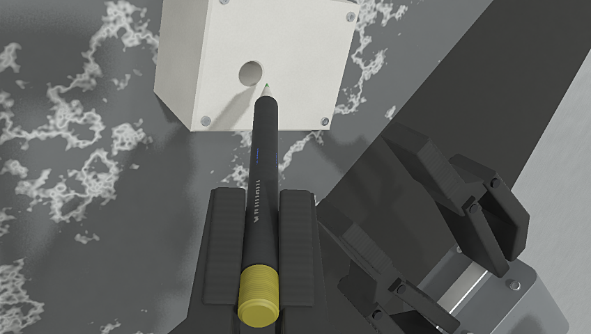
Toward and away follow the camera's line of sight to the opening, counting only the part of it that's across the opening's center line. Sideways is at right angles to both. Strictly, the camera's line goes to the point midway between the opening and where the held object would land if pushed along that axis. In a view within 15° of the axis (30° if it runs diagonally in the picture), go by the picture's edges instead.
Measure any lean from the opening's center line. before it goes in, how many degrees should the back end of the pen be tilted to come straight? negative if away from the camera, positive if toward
-21.3°
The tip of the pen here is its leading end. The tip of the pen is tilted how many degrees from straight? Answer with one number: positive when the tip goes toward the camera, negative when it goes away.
-21.3°
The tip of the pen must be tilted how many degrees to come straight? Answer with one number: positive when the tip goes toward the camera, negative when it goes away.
+21.3°
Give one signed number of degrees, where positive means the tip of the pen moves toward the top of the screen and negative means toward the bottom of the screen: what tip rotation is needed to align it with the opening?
-20.0
